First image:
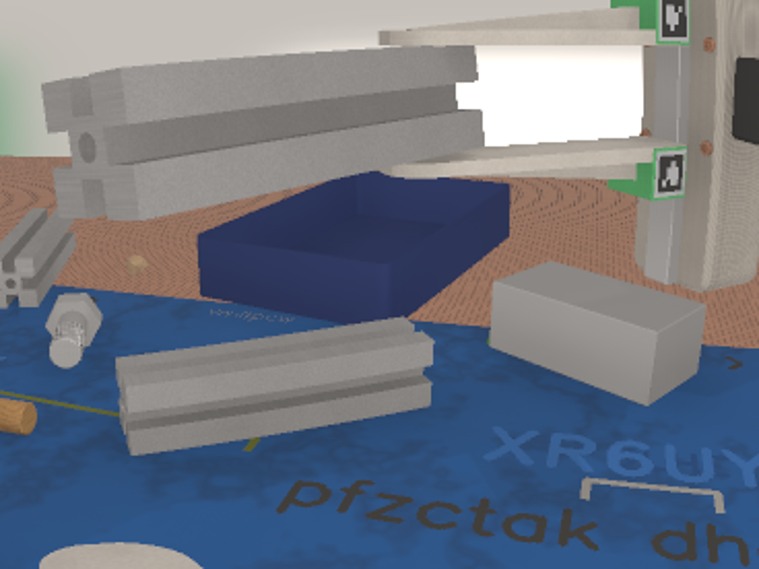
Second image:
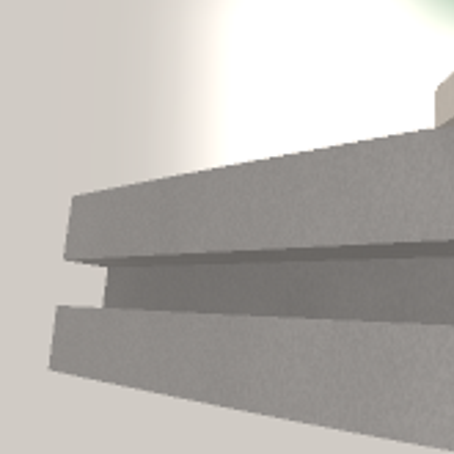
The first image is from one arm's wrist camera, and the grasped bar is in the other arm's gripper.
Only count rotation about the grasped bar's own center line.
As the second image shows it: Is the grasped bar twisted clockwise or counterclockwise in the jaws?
Clockwise

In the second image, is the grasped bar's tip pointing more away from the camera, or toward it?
Away
